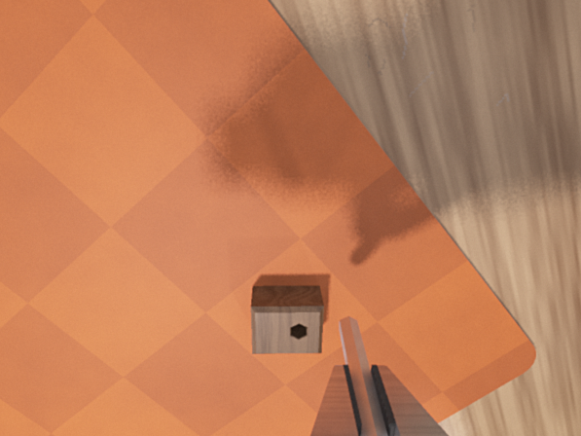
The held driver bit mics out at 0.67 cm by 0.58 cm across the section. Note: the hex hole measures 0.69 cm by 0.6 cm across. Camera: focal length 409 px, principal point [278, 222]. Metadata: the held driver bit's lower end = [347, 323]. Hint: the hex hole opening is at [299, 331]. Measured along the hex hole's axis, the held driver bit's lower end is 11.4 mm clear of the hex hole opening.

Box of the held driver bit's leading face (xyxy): [340, 316, 355, 330]
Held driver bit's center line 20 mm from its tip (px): [357, 366]
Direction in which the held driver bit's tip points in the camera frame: [0.02, -0.37, 0.93]
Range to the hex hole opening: 15.4 cm
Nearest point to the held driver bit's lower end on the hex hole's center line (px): [301, 352]
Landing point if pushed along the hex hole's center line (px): [342, 304]
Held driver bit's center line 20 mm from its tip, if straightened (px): [360, 366]
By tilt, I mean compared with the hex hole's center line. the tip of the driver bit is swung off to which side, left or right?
right
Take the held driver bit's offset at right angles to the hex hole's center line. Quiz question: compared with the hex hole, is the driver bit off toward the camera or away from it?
Toward it
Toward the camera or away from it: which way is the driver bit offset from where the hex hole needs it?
Toward
